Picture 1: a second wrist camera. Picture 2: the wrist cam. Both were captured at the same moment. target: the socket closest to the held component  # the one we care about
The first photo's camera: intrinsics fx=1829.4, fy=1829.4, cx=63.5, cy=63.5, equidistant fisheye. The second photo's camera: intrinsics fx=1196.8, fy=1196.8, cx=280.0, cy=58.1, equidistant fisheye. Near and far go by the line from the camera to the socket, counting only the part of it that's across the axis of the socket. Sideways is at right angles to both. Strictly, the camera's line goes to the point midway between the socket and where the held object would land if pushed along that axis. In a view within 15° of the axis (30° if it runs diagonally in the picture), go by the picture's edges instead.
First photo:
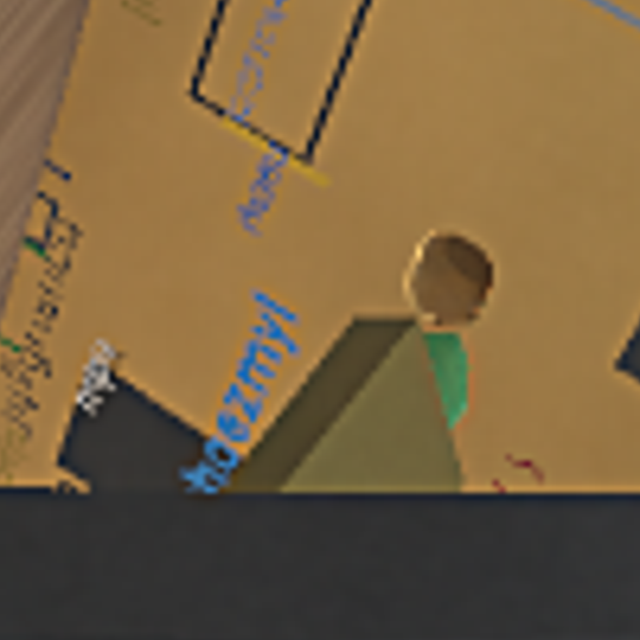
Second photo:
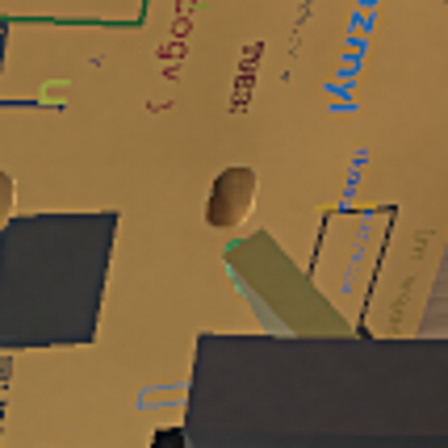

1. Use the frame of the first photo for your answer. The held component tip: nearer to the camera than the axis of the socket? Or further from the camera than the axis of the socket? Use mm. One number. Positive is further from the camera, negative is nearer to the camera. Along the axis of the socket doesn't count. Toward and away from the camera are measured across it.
-2.7
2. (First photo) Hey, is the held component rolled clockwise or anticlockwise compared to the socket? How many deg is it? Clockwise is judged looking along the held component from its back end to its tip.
Anticlockwise, 37 deg
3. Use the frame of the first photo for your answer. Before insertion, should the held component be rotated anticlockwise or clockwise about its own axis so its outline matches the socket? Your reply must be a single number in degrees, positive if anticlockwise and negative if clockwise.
-37
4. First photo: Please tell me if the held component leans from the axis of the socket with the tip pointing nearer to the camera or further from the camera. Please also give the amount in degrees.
Nearer, 1 deg
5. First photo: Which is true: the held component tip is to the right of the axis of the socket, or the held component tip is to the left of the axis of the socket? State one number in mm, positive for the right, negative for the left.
4.1
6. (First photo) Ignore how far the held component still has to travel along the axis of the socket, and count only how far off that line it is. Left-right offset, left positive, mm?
-4.1 mm
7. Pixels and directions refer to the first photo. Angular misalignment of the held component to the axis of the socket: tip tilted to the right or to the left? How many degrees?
Left, 1 deg
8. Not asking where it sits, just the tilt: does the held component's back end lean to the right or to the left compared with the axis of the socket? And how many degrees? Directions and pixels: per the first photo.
Right, 1 deg
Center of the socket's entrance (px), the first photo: (448, 280)
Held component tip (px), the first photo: (451, 352)
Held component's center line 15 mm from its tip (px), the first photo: (366, 456)
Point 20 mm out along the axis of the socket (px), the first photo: (338, 400)
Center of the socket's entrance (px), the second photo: (233, 198)
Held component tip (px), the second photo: (236, 252)
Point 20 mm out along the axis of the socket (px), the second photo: (312, 280)
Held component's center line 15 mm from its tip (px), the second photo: (296, 318)
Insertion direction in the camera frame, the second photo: [-0.49, -0.39, 0.78]
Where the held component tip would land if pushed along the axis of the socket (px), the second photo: (199, 211)
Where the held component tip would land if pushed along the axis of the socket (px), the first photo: (501, 293)
